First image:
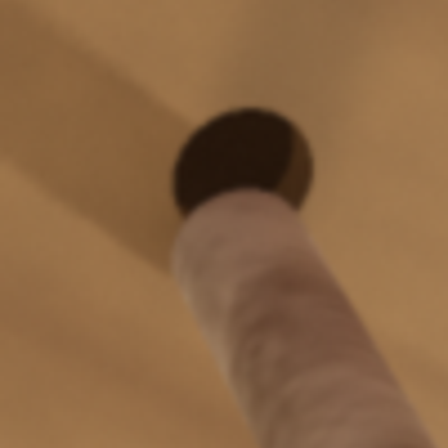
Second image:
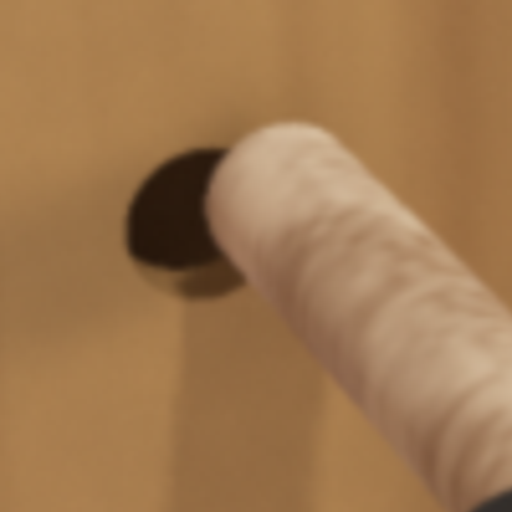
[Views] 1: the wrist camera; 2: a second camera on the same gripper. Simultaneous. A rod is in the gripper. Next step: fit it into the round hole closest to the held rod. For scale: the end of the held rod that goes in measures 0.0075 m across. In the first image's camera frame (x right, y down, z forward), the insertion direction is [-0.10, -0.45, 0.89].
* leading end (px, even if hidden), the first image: (237,249)
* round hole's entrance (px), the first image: (242,176)
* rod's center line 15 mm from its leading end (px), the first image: (301,365)
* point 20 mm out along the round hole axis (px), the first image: (341,317)
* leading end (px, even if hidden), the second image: (278,194)
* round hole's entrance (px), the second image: (204,224)
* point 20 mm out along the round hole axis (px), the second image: (316,375)
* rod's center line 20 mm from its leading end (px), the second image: (416,343)
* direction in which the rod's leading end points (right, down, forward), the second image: [-0.18, -0.40, 0.90]
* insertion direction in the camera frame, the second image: [-0.14, -0.40, 0.91]
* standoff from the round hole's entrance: 1.3 mm
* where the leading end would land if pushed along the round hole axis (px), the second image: (271,185)
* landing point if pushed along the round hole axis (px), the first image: (231,240)

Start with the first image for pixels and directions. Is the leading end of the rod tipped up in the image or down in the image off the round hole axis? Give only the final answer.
up

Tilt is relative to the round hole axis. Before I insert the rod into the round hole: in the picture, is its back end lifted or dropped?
Dropped

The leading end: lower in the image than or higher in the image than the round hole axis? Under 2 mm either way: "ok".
lower

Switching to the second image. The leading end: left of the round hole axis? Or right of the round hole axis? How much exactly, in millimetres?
3.3 mm right

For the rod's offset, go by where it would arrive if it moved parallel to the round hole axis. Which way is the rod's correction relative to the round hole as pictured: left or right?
Left
